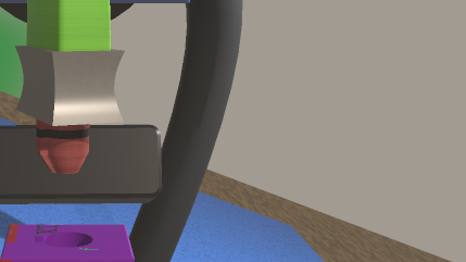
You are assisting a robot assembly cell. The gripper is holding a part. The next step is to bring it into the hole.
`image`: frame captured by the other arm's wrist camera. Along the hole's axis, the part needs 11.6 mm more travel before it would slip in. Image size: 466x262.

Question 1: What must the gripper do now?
Roll the part 20° clockwise, as seen from its tail end. Move the part 5.0 mm closer to the camera. Then slide it straight in.
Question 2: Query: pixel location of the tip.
(66,171)
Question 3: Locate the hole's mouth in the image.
(67,239)
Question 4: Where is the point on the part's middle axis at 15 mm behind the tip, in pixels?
(66,90)
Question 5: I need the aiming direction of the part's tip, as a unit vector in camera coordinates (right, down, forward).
[0.00, 0.98, 0.21]
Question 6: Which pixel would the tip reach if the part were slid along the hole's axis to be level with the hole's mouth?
(66,231)
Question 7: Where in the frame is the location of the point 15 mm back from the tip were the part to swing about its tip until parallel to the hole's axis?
(66,90)
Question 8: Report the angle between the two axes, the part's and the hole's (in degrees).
0
